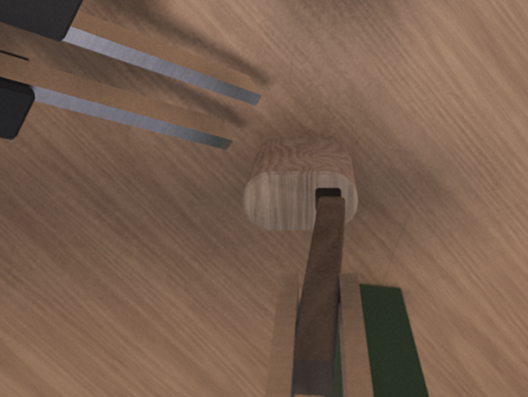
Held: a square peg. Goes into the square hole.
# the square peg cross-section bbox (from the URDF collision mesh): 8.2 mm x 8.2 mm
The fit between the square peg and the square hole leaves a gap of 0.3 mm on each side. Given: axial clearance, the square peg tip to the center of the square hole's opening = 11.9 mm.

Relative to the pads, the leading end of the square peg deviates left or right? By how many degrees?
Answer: right, 5°
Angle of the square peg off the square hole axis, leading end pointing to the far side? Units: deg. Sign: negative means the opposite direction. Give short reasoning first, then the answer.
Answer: If it were straight, the square peg would be seen about 25° from end-on
It's seen about 27° from end-on
Its back end leans 27 - 25 = 2° to the far side, so its leading end points to the near side
=> -2
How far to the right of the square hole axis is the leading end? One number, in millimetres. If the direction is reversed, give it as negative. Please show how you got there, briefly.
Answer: Leading end at (332, 209), square hole at (328, 200)
Gap along the axis ≈ 11.9 mm
Pushed straight in, it lands at (331, 193)
Its miss has a component of 3.5 px right
Scale that way ≈ 3.03 px/mm
Offset = 3.5 / 3.03 = 1.2 mm
=> 1.2
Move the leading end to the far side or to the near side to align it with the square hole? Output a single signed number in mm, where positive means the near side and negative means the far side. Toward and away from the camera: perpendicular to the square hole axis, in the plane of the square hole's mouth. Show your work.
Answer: Leading end at (332, 209), square hole at (328, 200)
Gap along the axis ≈ 11.9 mm
Pushed straight in, it lands at (331, 193)
Its miss has a component of 6.8 px to the near side
Scale that way ≈ 2.8 px/mm
Offset = 6.8 / 2.8 = 2.4 mm
=> -2.4
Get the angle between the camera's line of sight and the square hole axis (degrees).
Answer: 24°
